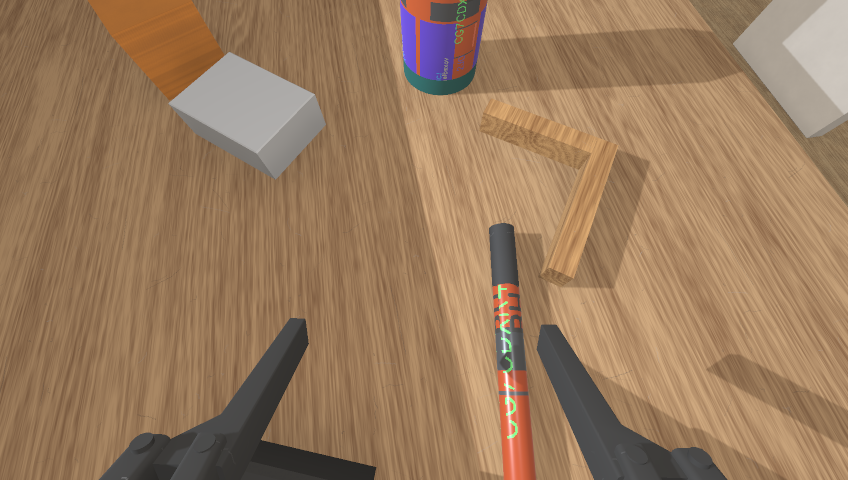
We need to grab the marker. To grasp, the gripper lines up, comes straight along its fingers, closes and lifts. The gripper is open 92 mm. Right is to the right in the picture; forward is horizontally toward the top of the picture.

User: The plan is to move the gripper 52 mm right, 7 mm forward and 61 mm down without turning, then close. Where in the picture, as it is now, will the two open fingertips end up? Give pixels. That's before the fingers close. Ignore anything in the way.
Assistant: (432, 334) and (593, 338)

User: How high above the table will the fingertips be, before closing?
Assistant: 12 mm

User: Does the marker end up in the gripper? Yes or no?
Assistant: Yes

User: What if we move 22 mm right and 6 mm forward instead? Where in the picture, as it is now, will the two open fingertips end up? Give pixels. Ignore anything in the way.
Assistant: (362, 315) and (590, 321)

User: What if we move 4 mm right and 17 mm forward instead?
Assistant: (322, 289) and (543, 295)

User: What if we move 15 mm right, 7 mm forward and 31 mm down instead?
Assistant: (359, 326) and (547, 331)

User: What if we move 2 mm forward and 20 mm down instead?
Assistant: (322, 334) and (525, 339)

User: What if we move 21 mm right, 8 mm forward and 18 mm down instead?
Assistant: (368, 319) and (570, 324)

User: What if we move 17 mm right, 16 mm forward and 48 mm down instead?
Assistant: (369, 313) and (537, 318)

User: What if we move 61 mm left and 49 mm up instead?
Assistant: (19, 306) and (367, 314)

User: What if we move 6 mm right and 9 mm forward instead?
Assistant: (325, 308) and (550, 313)
